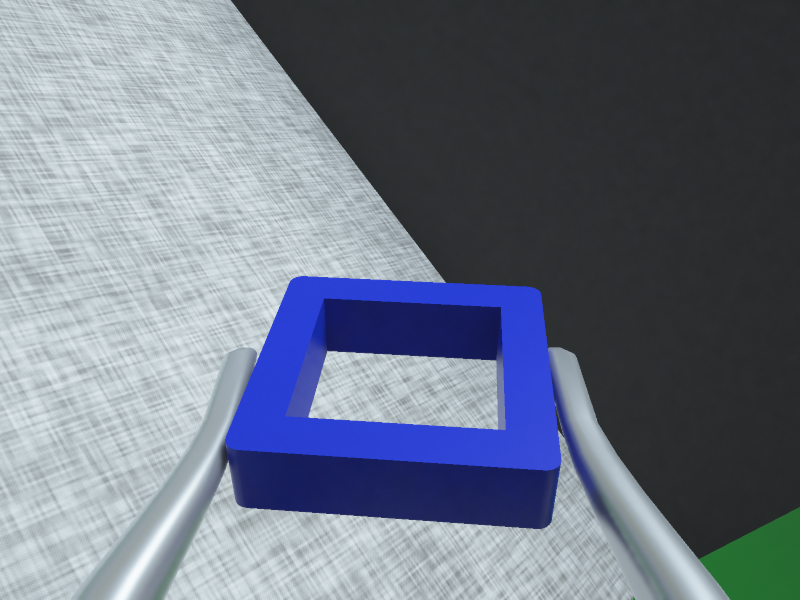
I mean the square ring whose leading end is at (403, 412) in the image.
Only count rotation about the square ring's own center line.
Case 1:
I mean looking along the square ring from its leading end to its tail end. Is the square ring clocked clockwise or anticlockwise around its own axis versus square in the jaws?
Anticlockwise
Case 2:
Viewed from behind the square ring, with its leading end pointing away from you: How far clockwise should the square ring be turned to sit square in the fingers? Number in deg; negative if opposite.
-5
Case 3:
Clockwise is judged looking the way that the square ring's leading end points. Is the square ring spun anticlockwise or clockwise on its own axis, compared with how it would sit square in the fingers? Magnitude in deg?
5 degrees clockwise
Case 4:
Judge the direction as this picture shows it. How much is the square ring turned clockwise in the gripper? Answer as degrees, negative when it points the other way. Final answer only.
5
